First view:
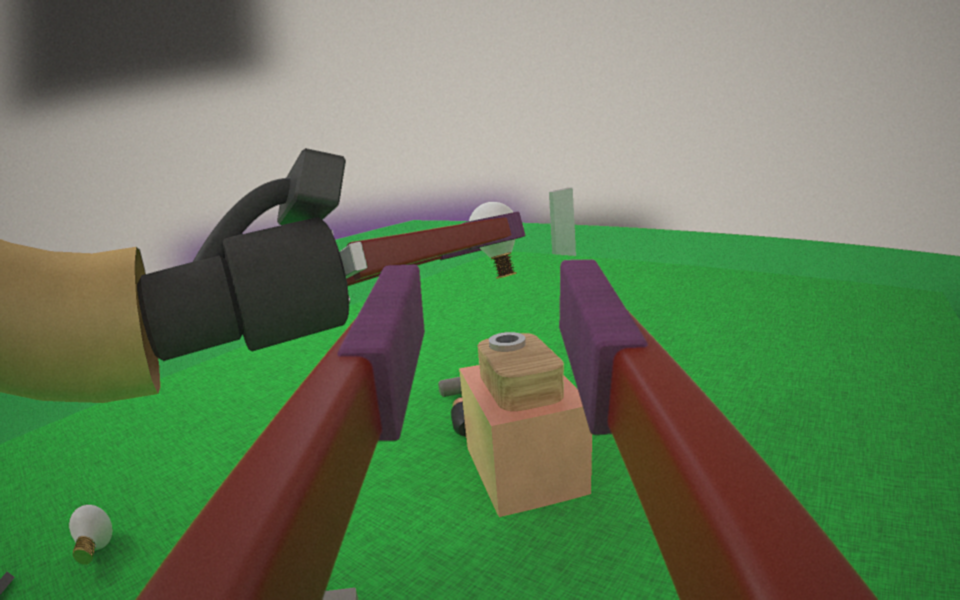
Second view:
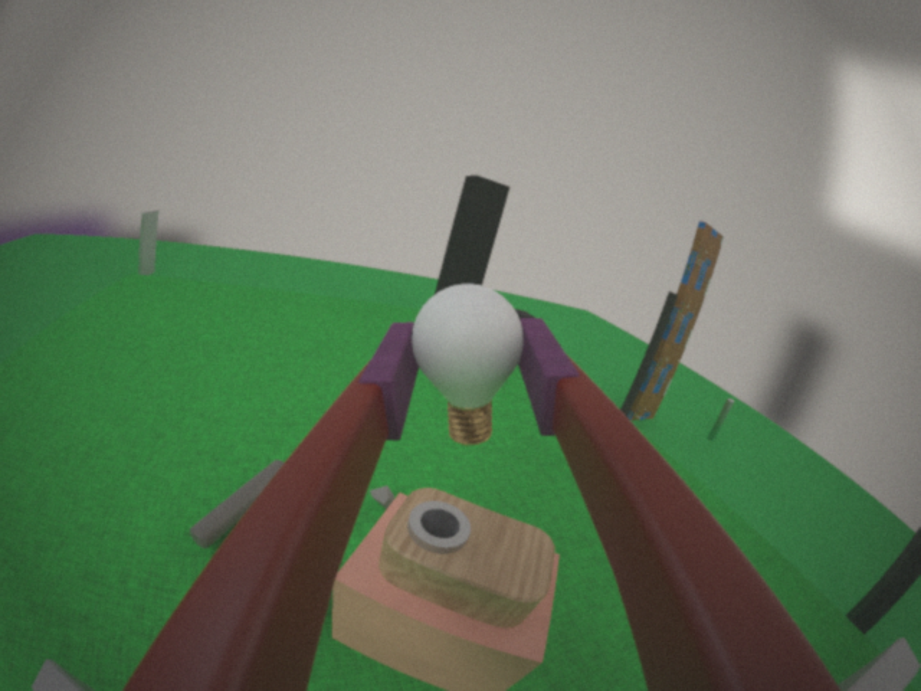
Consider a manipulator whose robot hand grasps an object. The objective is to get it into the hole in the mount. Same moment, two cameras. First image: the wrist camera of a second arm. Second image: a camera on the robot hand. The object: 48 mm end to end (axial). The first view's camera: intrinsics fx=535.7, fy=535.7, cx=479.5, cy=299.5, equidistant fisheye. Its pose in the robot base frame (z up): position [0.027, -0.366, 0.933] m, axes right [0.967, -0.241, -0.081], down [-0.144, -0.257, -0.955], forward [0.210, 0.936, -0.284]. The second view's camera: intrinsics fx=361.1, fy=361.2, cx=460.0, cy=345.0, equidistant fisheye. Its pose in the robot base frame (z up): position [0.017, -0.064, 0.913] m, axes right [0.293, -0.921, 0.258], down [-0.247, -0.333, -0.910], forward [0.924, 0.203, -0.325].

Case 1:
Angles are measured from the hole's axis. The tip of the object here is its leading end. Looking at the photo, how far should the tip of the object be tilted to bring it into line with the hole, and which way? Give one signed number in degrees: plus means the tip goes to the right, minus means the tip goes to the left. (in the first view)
-11°
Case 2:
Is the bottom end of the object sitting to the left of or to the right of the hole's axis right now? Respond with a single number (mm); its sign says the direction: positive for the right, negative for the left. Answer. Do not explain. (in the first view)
2.5
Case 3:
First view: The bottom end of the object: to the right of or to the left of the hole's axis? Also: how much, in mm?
right, 2.5 mm
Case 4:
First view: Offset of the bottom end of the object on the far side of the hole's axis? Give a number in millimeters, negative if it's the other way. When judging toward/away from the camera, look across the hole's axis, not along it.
1.4
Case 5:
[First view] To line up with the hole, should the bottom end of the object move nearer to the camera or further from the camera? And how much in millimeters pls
nearer, 1.4 mm
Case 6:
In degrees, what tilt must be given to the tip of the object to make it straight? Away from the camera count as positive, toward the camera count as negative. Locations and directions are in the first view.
+13°
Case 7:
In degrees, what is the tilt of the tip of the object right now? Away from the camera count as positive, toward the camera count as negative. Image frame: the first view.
-13°
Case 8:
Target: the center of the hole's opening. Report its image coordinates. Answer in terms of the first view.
(507, 338)
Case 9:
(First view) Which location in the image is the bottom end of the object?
(506, 276)
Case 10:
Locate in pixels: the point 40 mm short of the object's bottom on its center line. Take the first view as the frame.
(490, 214)
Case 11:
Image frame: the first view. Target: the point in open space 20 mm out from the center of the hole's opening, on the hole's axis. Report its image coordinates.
(504, 309)
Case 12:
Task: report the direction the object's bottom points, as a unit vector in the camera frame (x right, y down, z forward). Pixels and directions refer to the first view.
[0.26, 0.96, 0.04]
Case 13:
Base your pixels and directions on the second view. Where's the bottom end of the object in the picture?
(470, 433)
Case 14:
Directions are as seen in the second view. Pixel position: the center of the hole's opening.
(440, 523)
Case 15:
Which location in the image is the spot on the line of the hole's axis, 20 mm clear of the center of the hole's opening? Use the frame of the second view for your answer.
(453, 486)
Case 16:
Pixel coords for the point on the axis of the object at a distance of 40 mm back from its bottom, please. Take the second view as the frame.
(466, 312)
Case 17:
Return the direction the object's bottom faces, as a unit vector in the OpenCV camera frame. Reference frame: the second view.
[0.04, 0.93, 0.37]
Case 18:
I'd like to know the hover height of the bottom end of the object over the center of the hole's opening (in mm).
41.0 mm
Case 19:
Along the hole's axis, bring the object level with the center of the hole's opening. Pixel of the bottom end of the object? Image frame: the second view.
(441, 517)
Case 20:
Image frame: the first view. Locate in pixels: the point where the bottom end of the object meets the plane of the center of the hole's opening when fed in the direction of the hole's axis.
(510, 337)
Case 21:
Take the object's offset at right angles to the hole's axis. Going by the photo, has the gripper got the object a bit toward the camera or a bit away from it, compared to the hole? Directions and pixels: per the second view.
A bit away from the camera, 2.9 mm.
